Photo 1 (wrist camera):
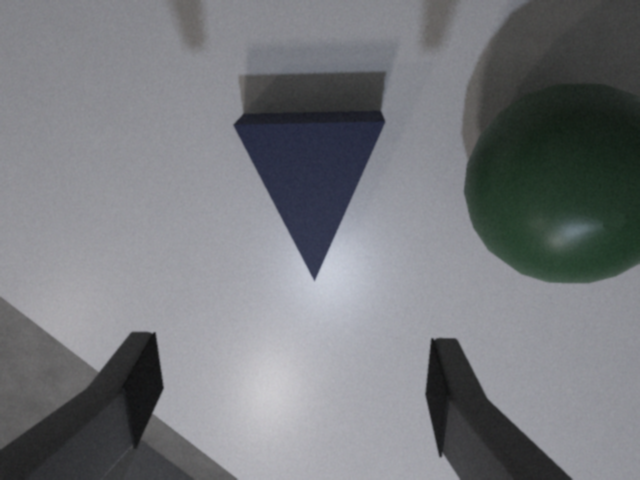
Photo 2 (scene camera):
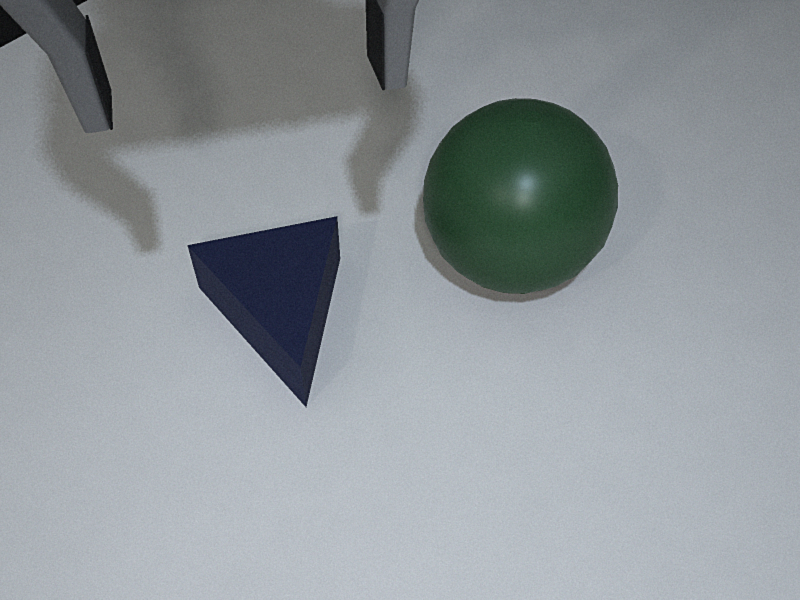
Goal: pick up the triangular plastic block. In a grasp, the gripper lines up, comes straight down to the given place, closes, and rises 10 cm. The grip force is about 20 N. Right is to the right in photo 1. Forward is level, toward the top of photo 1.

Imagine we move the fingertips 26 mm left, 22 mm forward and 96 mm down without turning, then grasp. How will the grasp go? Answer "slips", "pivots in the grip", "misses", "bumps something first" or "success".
bumps something first

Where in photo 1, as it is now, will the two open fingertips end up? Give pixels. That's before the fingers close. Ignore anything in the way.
[163, 168] and [328, 170]

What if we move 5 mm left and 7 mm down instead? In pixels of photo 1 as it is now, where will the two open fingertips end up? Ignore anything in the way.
[148, 343] and [402, 349]

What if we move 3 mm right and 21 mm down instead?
[193, 315] and [426, 320]

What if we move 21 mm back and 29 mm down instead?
[197, 359] and [407, 364]
